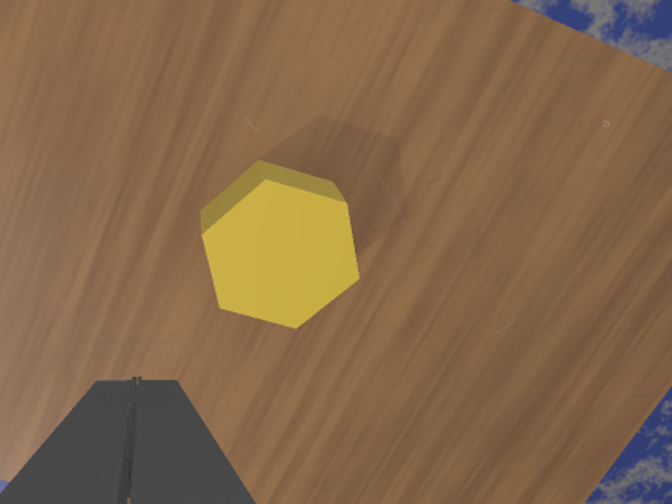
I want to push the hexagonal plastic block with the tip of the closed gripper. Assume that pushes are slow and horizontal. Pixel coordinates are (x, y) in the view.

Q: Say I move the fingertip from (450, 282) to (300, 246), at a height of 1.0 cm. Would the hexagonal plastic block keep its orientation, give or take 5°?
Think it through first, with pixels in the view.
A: In the view, it goes mostly left.
The center of mass is at (277, 243).
The push's line passes through the center of mass.
Pushing left, through the center of mass, slides it with almost no turn.
Answer: Yes
